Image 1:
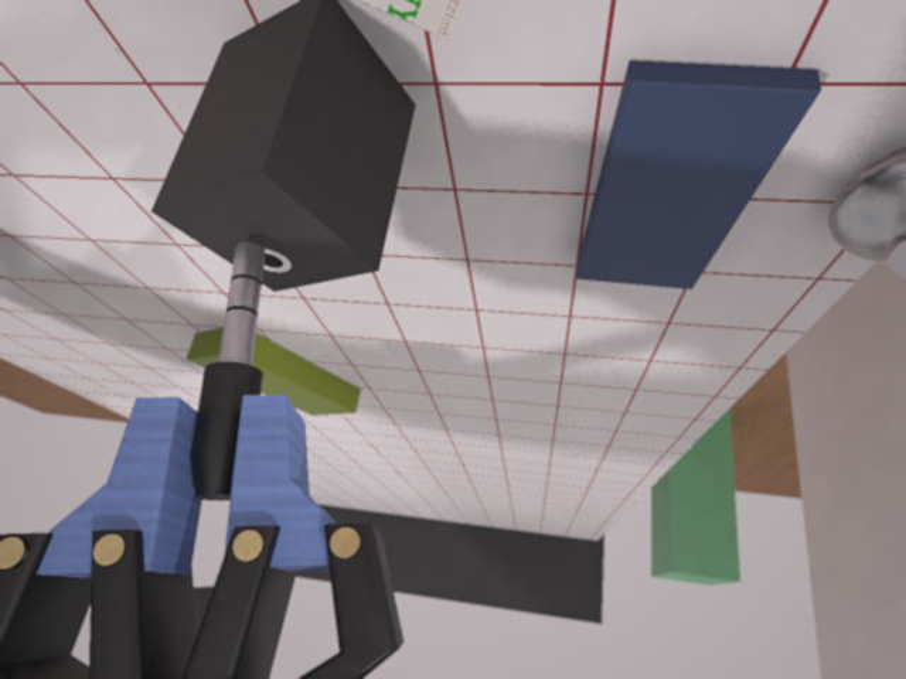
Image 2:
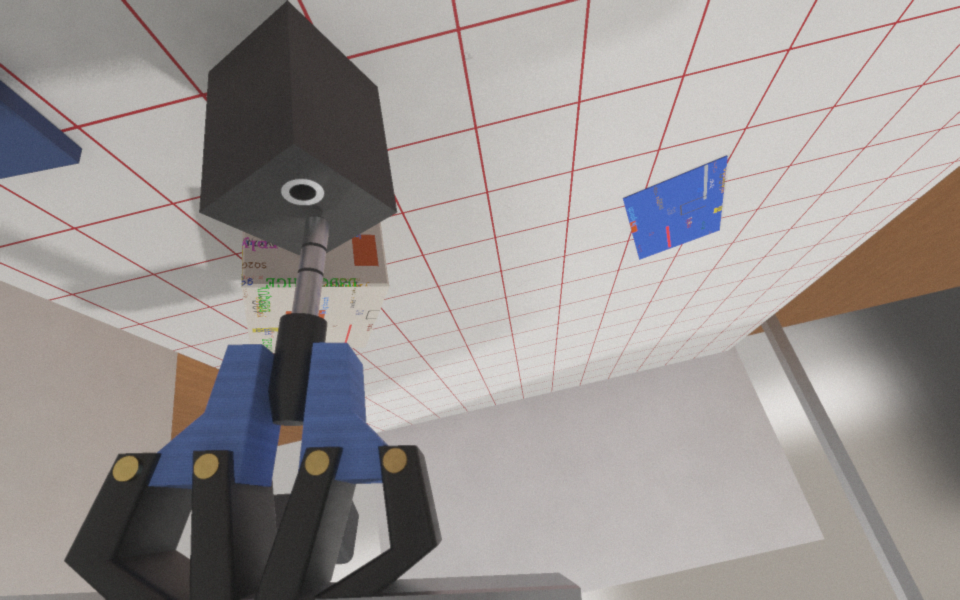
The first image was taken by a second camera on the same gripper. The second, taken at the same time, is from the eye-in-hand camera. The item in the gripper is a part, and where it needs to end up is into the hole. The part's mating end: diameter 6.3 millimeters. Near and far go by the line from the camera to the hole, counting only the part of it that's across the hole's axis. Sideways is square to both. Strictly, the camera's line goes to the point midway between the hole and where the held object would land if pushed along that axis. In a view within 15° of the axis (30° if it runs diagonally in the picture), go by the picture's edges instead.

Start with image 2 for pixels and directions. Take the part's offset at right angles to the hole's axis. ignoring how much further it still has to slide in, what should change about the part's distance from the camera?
make it closer

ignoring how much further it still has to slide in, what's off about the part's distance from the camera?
it's too far

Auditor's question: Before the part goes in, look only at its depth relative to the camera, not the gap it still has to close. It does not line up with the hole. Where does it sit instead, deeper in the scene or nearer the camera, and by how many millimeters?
Deeper in the scene, 8.7 mm

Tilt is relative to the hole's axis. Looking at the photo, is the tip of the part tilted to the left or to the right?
To the right.

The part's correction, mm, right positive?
-3.4 mm

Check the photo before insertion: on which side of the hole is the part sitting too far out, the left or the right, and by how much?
The right, 3.4 mm

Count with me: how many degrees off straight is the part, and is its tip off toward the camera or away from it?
3.3 degrees, toward the camera.

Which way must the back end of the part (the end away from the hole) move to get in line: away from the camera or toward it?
Toward it

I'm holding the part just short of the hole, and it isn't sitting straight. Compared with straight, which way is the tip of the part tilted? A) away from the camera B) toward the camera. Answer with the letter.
B
